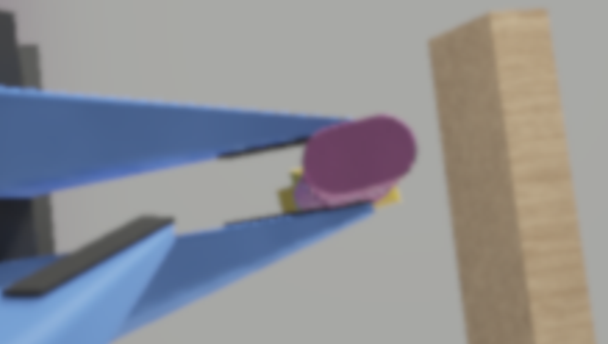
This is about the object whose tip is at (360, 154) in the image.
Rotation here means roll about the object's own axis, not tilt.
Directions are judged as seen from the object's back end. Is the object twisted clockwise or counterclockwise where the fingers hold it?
Clockwise

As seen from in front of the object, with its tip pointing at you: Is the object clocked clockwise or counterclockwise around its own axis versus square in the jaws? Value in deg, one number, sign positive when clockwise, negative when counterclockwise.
-8
